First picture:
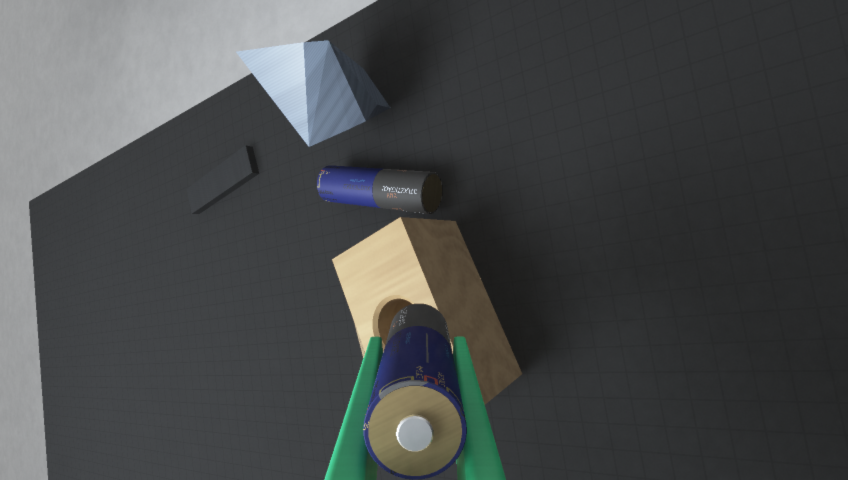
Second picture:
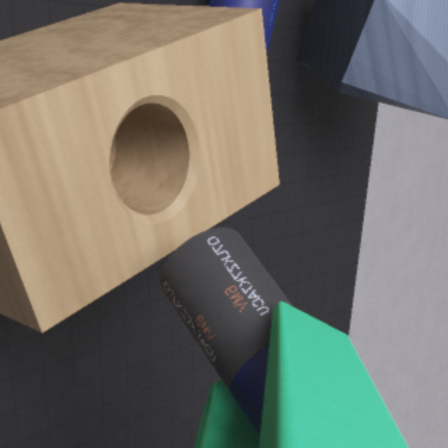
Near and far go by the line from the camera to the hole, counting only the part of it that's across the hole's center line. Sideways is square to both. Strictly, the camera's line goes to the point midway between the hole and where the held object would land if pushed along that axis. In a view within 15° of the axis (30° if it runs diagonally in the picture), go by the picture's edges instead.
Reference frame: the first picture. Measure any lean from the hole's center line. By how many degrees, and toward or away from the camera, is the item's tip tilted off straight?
28 degrees, away from the camera.

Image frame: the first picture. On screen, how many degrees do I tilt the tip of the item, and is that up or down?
15°, down

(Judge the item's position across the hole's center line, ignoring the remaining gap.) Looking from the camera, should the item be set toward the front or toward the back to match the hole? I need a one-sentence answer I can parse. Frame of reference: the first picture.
It should be set toward the back.
